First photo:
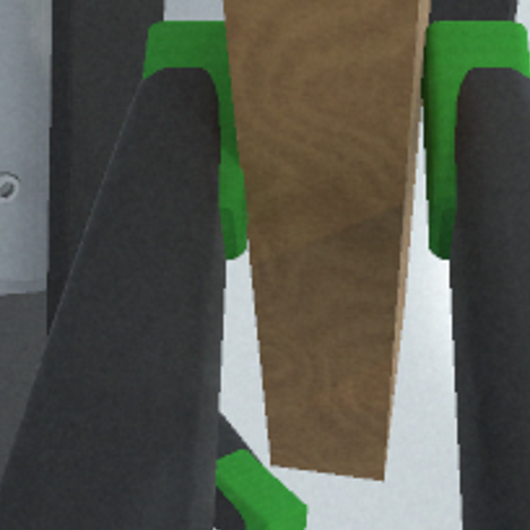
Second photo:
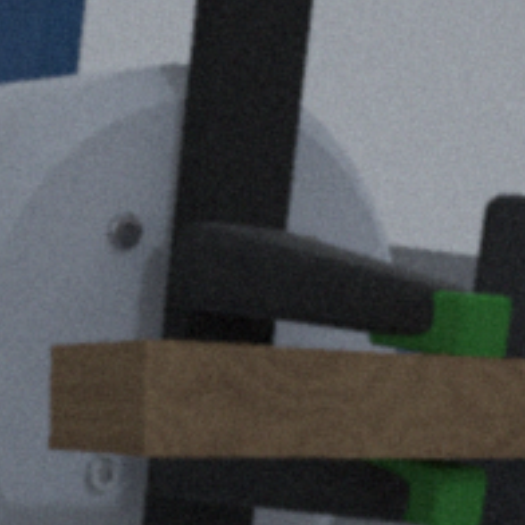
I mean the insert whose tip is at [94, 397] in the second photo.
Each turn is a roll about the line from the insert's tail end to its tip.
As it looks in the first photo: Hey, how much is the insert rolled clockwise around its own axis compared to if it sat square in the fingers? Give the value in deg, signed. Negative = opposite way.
+8

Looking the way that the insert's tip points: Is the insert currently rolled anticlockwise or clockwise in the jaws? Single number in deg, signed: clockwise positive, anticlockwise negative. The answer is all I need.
+8
